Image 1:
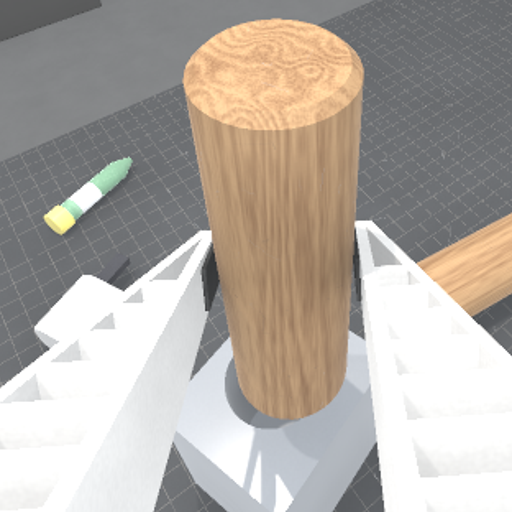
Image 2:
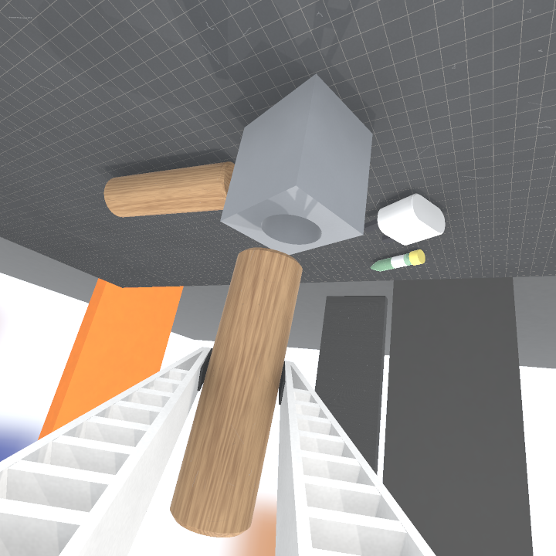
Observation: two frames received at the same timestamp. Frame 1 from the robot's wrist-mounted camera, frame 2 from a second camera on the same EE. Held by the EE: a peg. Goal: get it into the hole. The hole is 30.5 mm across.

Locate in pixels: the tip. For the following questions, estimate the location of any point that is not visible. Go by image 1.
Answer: [292, 367]
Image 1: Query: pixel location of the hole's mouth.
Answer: [274, 377]
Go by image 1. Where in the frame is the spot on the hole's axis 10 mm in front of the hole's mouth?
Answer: [271, 362]
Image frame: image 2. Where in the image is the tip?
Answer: [271, 259]
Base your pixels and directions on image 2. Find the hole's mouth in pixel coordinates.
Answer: [291, 230]
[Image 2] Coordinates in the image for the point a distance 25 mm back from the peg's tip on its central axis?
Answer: [258, 312]
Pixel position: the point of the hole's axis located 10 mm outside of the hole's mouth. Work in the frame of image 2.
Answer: [287, 248]
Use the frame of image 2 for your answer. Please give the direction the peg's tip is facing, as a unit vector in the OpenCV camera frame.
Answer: [0.21, -0.93, 0.32]
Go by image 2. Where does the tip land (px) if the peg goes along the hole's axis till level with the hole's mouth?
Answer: [278, 221]
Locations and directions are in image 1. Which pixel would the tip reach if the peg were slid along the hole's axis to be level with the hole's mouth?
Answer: [297, 397]
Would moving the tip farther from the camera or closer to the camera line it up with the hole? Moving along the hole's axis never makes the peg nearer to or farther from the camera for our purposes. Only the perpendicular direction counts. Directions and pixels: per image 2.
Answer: Farther
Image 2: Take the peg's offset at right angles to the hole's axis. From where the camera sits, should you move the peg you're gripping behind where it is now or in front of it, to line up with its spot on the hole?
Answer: Behind
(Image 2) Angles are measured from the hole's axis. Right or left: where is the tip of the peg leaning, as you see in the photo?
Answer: right
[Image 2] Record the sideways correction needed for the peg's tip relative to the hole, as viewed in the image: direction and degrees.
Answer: Left, 2°
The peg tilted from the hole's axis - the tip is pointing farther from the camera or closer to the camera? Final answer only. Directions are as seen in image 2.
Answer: Closer
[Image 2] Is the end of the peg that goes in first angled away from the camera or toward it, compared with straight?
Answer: toward
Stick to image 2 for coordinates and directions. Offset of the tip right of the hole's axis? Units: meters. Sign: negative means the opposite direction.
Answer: -0.0069
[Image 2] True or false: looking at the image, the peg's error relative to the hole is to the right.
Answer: False
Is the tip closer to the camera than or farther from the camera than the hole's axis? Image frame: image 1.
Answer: Closer
